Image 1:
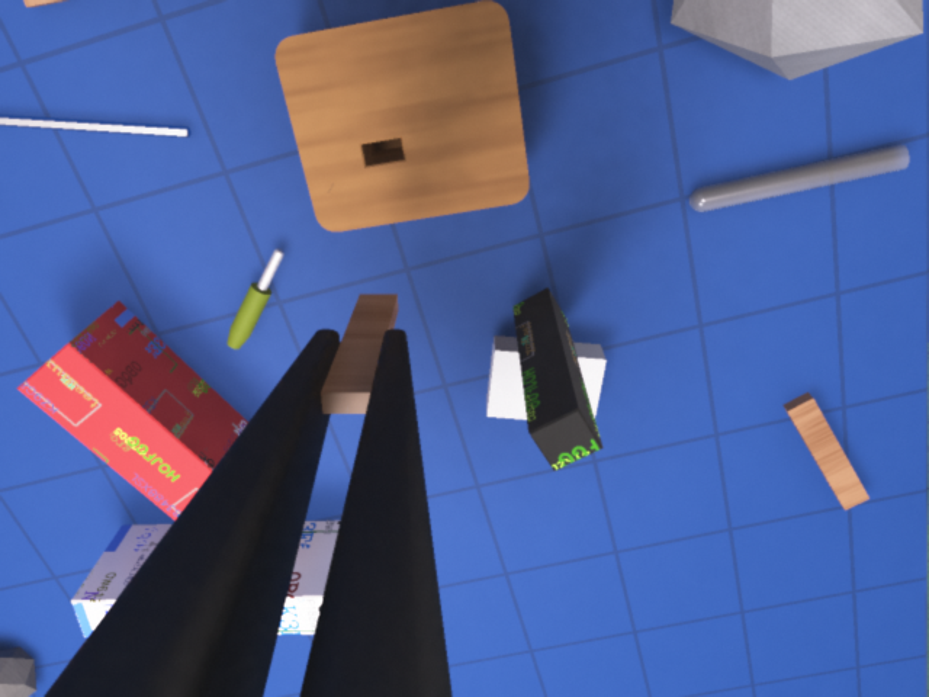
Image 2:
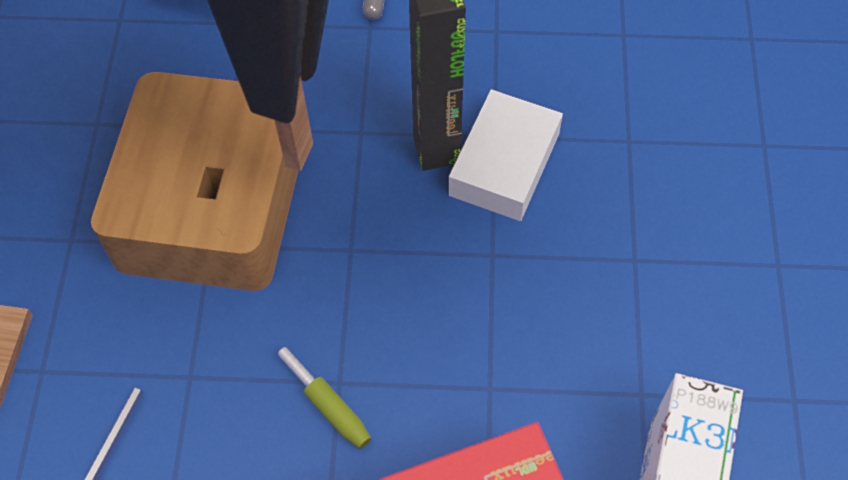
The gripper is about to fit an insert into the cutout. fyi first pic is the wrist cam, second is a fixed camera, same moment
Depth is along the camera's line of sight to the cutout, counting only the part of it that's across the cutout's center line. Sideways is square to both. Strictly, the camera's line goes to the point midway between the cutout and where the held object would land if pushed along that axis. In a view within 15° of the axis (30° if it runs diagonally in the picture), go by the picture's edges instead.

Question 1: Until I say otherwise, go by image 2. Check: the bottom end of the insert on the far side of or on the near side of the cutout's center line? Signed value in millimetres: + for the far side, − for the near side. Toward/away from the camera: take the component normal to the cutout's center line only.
-21

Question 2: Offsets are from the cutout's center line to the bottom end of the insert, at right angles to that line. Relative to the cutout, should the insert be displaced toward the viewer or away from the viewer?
Away from the viewer
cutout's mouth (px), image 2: (210, 182)
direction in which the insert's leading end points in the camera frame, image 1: [0.01, -0.42, 0.91]
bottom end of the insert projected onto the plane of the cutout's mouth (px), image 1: (391, 264)
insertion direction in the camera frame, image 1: [0.01, -0.44, 0.90]
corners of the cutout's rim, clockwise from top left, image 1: (360, 144), (400, 138), (404, 160), (365, 166)
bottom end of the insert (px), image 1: (379, 302)
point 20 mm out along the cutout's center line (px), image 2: (199, 151)

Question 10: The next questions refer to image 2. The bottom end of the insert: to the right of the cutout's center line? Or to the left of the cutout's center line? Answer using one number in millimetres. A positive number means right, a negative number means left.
32

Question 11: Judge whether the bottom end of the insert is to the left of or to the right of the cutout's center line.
right
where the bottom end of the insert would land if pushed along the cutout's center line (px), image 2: (309, 207)
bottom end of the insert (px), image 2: (299, 155)
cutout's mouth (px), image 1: (383, 152)

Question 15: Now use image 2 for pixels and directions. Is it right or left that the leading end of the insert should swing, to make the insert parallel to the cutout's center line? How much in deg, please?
0°
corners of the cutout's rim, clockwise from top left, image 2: (205, 166), (223, 168), (215, 198), (196, 196)
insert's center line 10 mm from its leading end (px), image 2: (295, 137)
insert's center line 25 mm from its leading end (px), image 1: (368, 336)
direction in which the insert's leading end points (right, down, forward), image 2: [0.02, 0.48, 0.88]

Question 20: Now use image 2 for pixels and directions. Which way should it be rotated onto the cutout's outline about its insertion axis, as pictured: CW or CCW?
CCW
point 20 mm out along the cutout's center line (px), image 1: (375, 165)

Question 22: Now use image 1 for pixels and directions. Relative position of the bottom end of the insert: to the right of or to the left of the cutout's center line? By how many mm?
17 mm right
